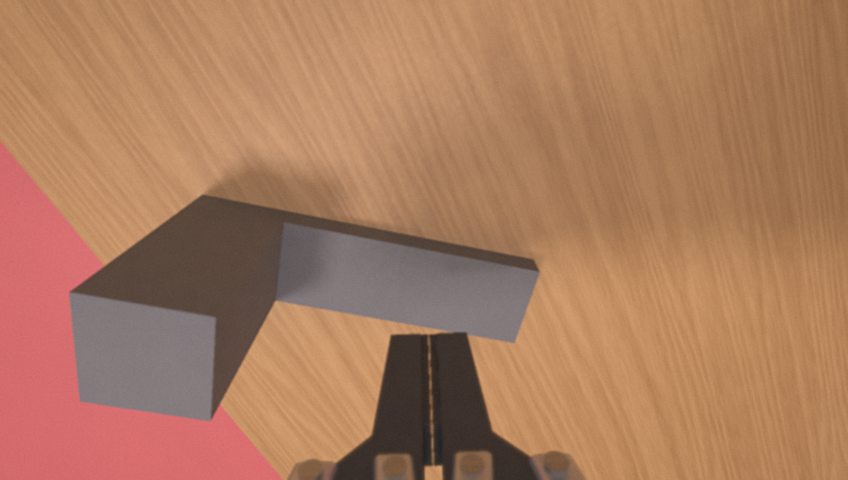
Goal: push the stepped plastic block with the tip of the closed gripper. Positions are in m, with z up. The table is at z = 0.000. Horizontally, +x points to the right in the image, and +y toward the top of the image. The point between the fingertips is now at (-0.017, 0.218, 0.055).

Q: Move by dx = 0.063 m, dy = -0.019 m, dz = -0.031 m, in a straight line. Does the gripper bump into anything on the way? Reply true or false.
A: false
